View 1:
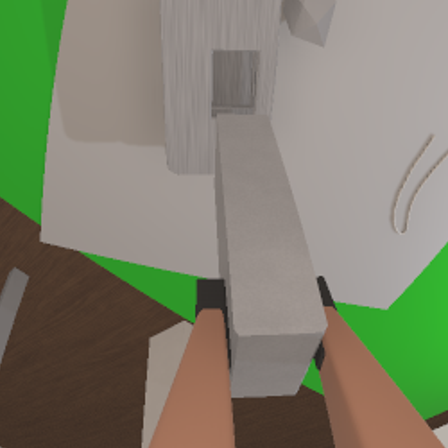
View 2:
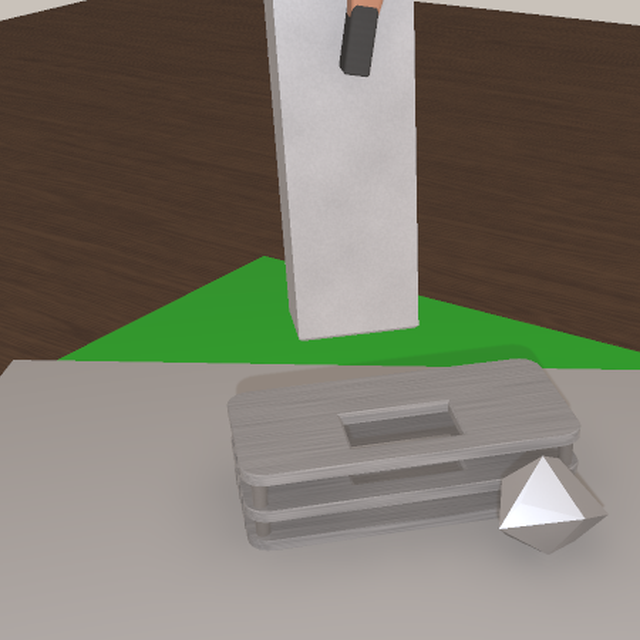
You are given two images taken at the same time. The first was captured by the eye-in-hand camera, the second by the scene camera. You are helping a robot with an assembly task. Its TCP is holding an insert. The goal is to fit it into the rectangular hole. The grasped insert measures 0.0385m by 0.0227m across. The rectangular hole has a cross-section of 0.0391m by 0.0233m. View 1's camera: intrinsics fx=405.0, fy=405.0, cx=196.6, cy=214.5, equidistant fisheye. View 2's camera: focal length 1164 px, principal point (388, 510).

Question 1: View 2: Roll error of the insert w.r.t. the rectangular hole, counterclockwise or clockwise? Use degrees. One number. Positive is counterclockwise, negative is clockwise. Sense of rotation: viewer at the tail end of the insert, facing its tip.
0.0
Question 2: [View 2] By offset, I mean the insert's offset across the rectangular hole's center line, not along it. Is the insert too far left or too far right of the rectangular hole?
left
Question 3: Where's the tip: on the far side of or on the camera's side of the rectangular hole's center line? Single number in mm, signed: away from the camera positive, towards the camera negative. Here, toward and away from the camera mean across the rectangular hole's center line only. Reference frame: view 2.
-2.9
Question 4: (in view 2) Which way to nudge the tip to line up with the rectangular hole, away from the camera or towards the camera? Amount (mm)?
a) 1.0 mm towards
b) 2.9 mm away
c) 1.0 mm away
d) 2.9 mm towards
b
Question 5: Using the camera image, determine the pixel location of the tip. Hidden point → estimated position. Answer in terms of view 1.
(239, 150)
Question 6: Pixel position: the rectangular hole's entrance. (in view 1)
(234, 86)
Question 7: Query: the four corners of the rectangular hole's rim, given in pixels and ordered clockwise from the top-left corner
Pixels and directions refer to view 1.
(212, 51), (258, 52), (253, 119), (211, 118)
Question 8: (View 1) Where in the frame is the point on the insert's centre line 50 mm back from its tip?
(250, 221)
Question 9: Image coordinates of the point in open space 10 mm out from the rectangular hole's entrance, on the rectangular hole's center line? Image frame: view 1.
(235, 93)
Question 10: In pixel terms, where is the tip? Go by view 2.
(353, 321)
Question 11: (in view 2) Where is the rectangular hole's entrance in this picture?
(401, 423)
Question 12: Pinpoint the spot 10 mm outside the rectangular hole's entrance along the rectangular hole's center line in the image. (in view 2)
(400, 398)
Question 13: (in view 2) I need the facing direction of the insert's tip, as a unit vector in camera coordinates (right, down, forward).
[0.03, 0.83, 0.56]
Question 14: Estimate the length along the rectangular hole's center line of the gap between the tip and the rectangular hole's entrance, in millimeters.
40.6 mm
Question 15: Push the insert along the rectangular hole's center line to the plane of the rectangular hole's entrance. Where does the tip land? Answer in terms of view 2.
(358, 429)
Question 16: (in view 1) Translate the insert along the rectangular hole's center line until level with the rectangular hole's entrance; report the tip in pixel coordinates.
(233, 111)
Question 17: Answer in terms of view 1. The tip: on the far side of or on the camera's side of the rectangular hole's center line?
far side
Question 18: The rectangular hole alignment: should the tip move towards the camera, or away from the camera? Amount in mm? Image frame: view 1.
towards, 15.0 mm
